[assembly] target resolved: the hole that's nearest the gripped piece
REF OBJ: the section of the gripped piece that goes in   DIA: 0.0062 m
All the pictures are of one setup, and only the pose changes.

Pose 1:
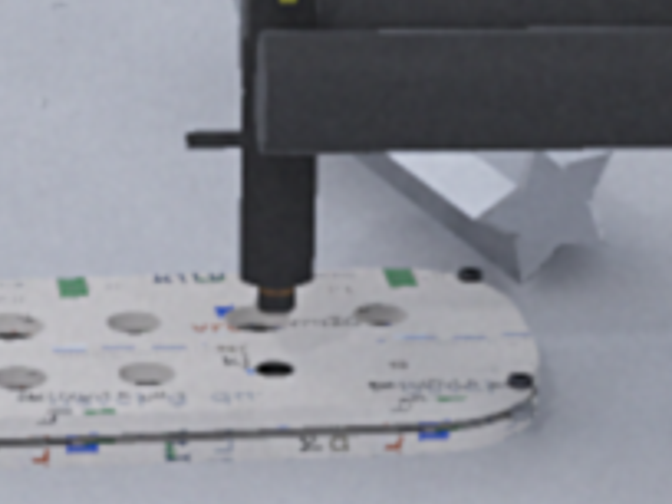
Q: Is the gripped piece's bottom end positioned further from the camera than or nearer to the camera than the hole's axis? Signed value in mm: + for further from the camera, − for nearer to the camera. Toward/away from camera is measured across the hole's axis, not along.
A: 0.0
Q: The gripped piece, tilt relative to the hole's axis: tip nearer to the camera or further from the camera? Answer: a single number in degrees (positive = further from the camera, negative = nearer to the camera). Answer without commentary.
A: 0.4
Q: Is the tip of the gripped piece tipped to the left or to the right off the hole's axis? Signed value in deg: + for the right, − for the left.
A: 0.2

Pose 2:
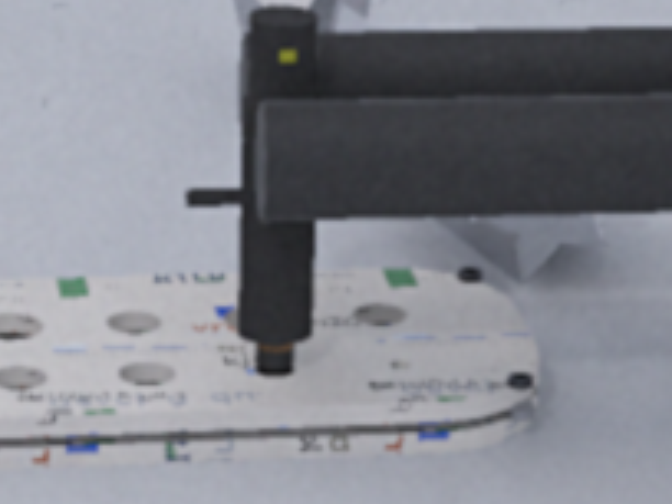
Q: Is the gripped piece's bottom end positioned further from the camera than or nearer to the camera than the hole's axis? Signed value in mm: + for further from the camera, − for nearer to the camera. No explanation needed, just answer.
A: 0.1
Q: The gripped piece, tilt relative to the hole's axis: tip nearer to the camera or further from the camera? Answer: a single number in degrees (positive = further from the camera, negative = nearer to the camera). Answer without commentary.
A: -0.2
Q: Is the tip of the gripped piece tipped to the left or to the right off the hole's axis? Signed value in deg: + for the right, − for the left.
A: -0.1
